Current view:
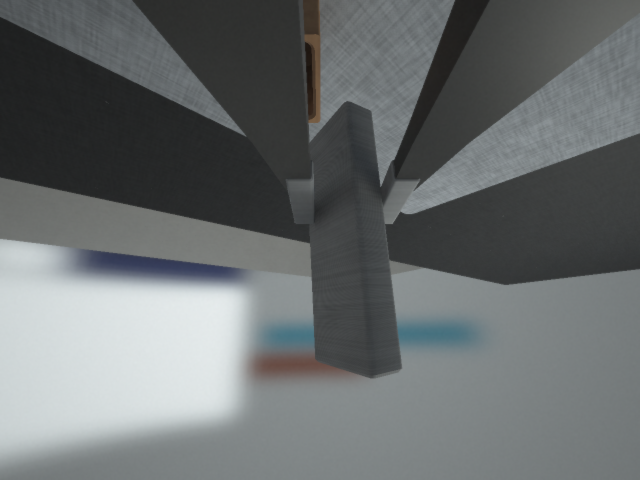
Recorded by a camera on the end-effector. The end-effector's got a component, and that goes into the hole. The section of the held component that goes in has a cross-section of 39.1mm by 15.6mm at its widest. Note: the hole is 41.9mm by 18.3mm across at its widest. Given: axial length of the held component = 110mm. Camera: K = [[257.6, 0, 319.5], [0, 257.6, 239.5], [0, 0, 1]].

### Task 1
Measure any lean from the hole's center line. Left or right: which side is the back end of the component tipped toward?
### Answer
Right
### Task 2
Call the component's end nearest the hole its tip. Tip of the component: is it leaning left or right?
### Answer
Left.
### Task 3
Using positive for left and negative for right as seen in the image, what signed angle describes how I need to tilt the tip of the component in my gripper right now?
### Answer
-2°
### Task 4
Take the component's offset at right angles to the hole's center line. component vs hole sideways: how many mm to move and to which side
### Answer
20 mm, left
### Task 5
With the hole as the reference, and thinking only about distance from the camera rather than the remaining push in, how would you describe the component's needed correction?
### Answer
Closer to the camera
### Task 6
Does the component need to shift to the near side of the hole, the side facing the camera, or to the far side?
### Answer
near
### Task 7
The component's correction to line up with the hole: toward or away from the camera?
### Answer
Toward
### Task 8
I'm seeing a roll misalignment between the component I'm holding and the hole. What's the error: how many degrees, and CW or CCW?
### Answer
30° CW
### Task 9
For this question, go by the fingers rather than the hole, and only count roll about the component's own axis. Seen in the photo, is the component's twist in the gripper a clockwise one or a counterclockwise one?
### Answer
It's a clockwise twist.
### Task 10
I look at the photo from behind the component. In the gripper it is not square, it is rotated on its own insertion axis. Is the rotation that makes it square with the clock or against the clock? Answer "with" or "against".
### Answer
against
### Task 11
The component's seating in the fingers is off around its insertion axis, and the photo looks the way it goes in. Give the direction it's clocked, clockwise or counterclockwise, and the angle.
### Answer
clockwise, 30°
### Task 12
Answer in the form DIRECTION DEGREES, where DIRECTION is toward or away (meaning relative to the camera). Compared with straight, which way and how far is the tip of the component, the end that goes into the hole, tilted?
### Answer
toward 5
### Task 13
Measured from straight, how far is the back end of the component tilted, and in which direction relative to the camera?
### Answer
5°, away from the camera
